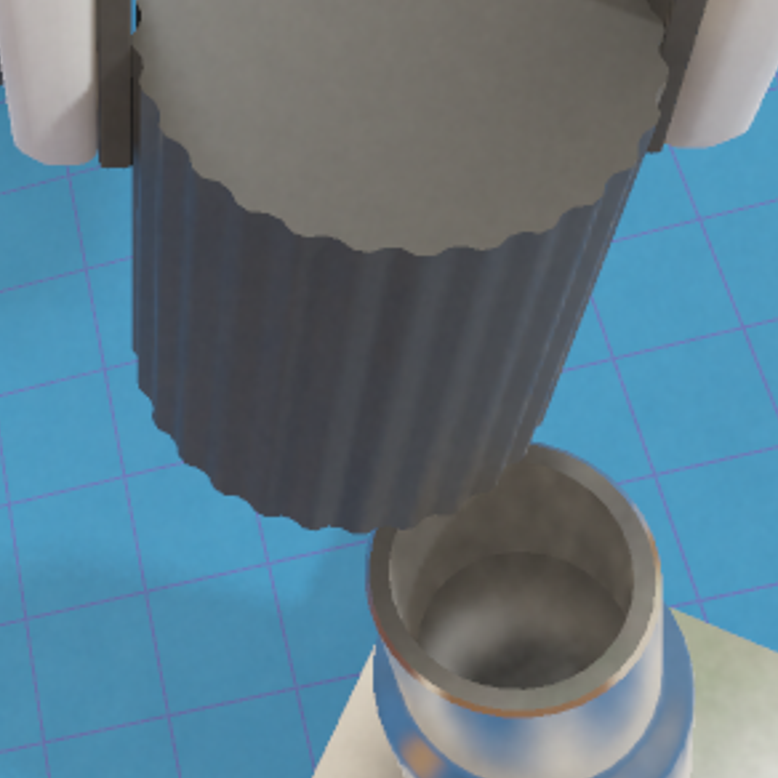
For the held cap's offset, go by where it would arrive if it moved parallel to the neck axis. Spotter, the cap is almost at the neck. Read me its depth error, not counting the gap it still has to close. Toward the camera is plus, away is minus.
-11.2 mm
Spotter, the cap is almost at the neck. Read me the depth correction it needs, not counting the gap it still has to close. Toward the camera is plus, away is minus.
+11.2 mm
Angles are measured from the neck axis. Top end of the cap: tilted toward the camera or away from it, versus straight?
Away
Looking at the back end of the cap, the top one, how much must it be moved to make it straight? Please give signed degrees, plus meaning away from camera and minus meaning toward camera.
-2°
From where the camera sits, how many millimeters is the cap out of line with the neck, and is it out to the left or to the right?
5.7 mm, to the left
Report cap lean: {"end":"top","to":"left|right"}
{"end":"top","to":"right"}
